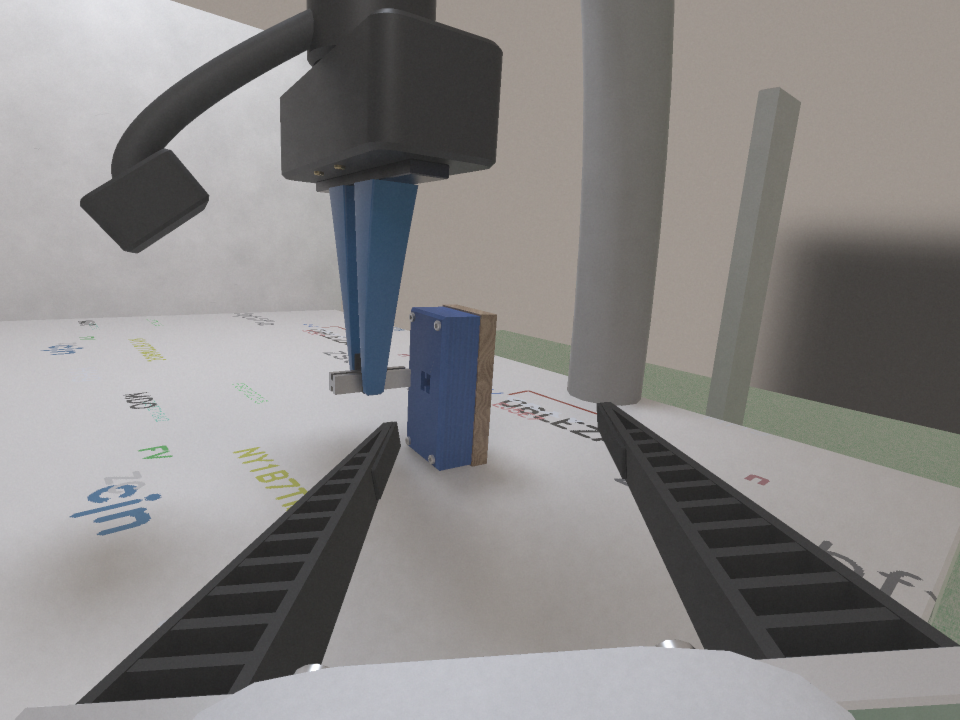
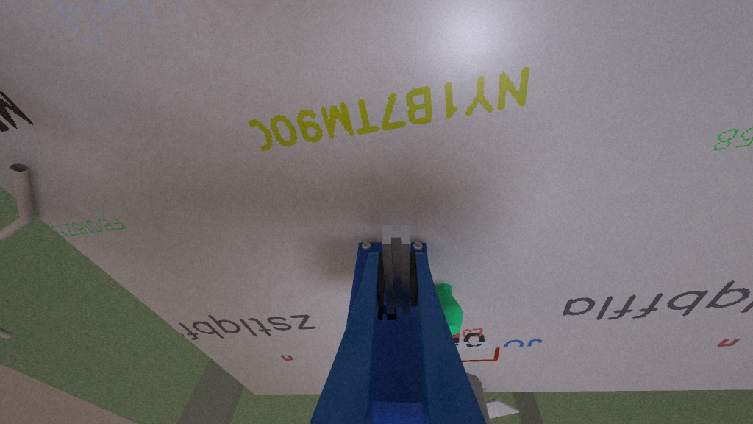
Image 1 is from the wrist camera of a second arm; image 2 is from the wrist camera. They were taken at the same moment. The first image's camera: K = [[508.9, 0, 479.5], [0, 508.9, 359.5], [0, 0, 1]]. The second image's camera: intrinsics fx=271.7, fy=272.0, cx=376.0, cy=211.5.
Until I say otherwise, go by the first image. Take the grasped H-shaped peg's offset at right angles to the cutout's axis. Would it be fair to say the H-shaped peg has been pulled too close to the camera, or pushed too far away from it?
pushed

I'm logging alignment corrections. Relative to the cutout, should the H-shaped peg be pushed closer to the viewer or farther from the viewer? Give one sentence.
It should be pushed closer to the viewer.

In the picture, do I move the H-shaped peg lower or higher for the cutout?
Move it lower in the picture.

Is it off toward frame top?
Yes

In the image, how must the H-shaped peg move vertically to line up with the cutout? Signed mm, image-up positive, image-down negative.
-4.6 mm
